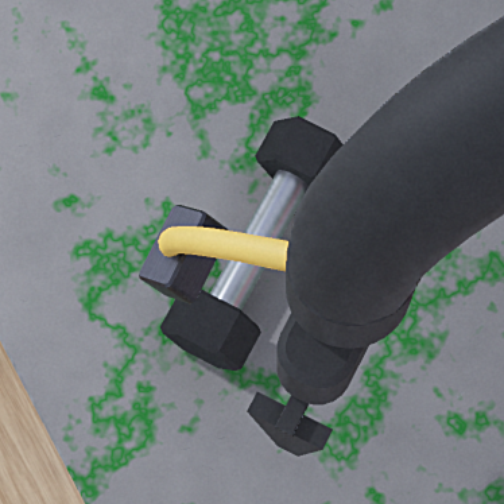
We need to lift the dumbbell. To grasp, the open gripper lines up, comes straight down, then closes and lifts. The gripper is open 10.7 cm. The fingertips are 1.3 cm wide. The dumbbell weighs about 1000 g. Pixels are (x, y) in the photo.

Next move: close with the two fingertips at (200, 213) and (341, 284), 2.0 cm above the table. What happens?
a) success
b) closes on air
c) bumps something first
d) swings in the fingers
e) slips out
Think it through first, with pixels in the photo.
Way in: clear.
The fingers overlap it by 1.9 cm from their tips.
Width at the pads: 2.3 cm
Once gripped, the pads press on it head-on.
Weight: about 1000 g
Center of mass: (257, 243), 0.2 cm horizontally from the middle of where it's gripped
The pads can hold that.
Answer: a
